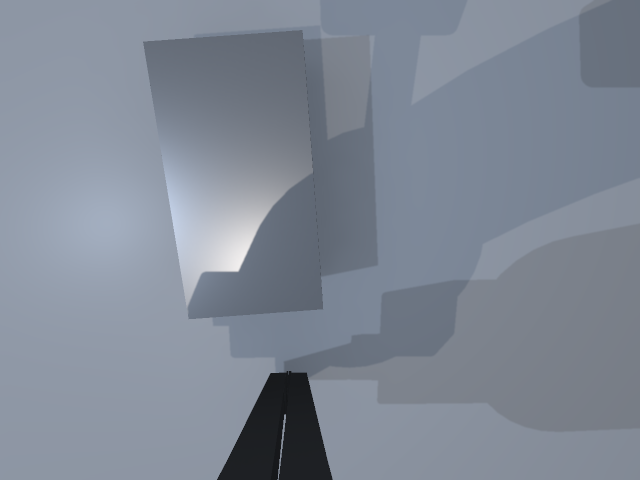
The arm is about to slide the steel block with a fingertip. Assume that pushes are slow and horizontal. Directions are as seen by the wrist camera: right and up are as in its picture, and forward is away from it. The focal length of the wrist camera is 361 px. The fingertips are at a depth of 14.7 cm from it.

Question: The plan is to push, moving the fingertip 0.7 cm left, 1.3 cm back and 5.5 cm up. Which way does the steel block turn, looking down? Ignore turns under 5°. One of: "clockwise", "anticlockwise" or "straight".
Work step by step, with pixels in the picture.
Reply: The push goes from (289, 380) to (266, 245).
In the picture, it goes mostly up.
The center of mass is at (250, 183). Projected to the push's height, it's at (254, 181).
The push's line passes through the center of mass.
Pushing up, through the center of mass, slides it with almost no turn.
Answer: straight
